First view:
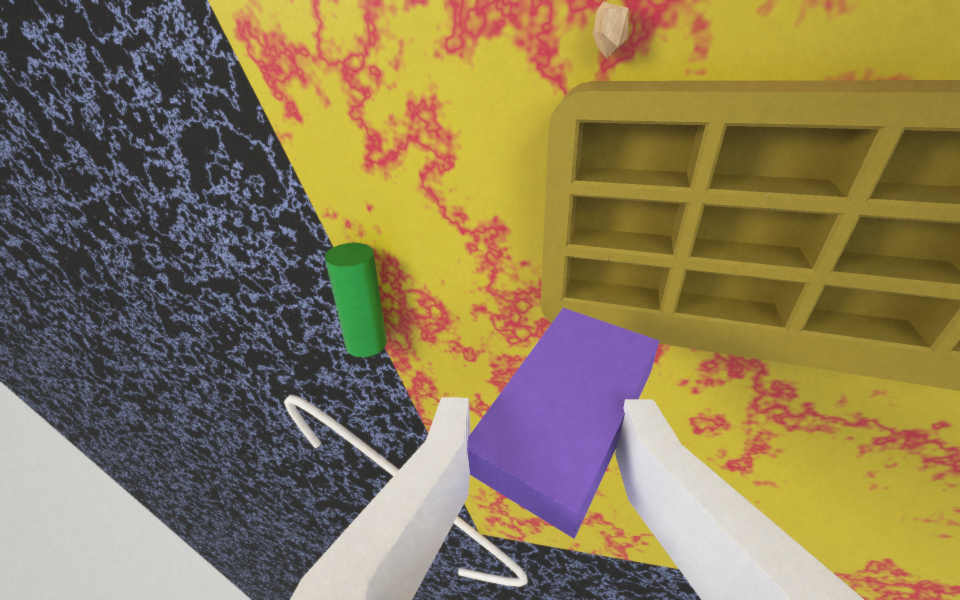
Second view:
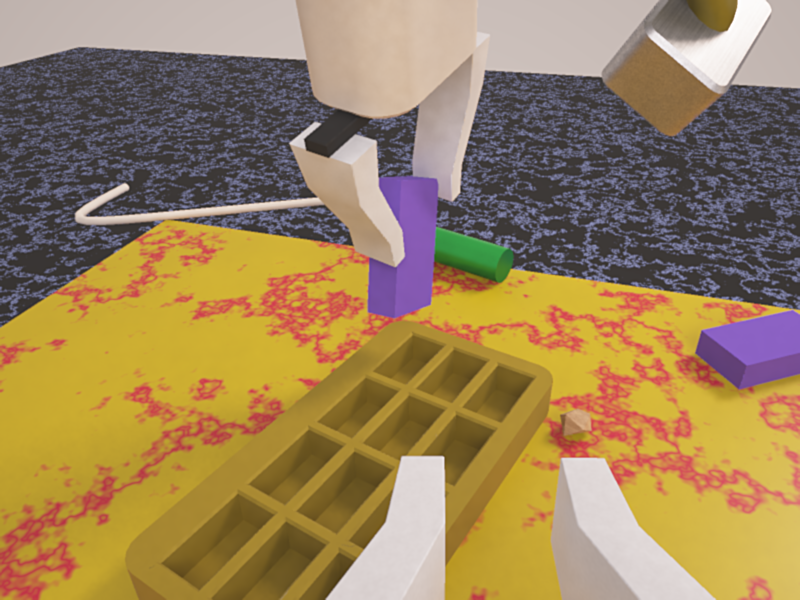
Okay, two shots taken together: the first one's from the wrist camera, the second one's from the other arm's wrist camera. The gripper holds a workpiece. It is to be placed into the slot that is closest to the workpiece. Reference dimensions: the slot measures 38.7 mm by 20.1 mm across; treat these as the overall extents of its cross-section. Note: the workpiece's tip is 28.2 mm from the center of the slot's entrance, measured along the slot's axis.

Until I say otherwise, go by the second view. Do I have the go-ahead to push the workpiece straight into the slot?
No. Swing the workpiece's back end 3.6° to the left and 17.3° toward the viewer, pivoting on its tip. Move the workpiece 4.4 mm to the right and 3.1 mm toward the viewer. Then guide it straight in.
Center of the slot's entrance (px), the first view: (613, 285)
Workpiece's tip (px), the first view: (606, 338)
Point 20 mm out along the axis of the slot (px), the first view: (610, 314)
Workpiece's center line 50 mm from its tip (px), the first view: (542, 447)
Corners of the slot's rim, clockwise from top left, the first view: (567, 258), (670, 269), (659, 311), (564, 298)
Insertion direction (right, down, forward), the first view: [0.30, -0.56, 0.77]
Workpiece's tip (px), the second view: (400, 308)
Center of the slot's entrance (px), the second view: (409, 356)
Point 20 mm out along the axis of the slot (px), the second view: (408, 325)
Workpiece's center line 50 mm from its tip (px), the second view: (405, 209)
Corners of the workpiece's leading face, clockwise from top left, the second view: (367, 312), (405, 299), (431, 304), (394, 318)
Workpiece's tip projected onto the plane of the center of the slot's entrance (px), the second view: (400, 353)
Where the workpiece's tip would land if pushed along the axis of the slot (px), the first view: (611, 295)
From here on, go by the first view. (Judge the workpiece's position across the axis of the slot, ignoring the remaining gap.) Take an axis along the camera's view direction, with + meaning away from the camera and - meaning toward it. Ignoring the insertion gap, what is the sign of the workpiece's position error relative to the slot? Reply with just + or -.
+
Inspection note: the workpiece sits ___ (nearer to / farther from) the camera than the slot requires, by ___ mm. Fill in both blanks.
Farther from, 5.3 mm
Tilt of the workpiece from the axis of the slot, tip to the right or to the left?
Right
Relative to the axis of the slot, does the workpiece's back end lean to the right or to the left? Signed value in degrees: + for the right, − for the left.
-16.7
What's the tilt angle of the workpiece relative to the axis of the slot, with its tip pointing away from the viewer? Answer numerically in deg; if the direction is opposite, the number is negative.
-6.0
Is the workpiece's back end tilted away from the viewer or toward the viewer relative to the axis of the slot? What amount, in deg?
Away, 6.0°
